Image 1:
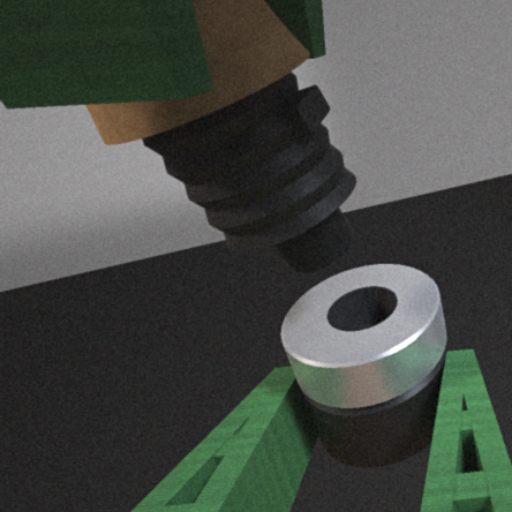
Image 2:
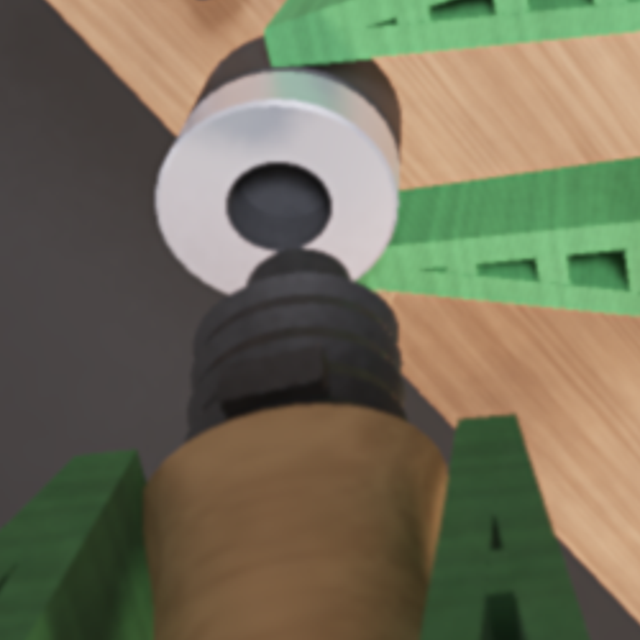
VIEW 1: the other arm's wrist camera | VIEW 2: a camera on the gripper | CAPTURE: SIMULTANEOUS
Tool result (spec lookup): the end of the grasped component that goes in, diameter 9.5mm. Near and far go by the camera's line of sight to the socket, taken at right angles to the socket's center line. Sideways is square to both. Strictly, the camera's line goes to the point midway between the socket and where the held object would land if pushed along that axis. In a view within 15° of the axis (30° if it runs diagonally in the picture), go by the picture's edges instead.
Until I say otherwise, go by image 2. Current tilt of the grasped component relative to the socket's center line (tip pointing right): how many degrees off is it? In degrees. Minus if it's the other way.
-8
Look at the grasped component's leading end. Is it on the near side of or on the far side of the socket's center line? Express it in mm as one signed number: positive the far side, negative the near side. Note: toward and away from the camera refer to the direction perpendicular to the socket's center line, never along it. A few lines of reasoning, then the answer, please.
Image 2: tip at [299, 282], socket at [279, 207]
Image 1: tip at [323, 250], socket at [362, 307]
Let g be the gap along the axis, d the offset away from image 2's camera, and s the offset to the right in image 2
s ≈ 3.4 mm
In image 2 it looks 6.5 mm out along the axis: 0.47 g + 0.88 d - 0.03 s = 6.5
In image 1 it looks 9.0 mm out along the axis: 0.8 g + 0.42 d - 0.43 s = 9.0
Solving: g = 12.7 mm, d = 0.7 mm
Answer: 0.7
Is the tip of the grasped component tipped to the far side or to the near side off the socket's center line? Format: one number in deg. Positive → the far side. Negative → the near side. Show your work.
If it were straight, the grasped component would be seen about 31° from end-on
It's seen about 45° from end-on
Its back end leans 45 - 31 = 14° to the far side, so its tip points to the near side
Answer: -14
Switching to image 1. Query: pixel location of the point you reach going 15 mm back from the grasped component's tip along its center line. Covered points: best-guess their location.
[259, 158]
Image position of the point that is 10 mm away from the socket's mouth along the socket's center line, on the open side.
[348, 254]
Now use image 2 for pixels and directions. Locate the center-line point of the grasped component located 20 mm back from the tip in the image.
[299, 460]
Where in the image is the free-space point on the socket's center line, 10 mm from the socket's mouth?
[266, 255]
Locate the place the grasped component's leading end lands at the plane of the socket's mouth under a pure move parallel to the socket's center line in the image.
[312, 219]
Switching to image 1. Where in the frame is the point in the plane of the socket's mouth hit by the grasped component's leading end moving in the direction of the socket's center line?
[345, 321]
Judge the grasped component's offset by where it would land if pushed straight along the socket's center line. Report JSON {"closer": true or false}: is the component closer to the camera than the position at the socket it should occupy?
{"closer": true}
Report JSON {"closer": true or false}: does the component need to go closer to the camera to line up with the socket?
{"closer": false}
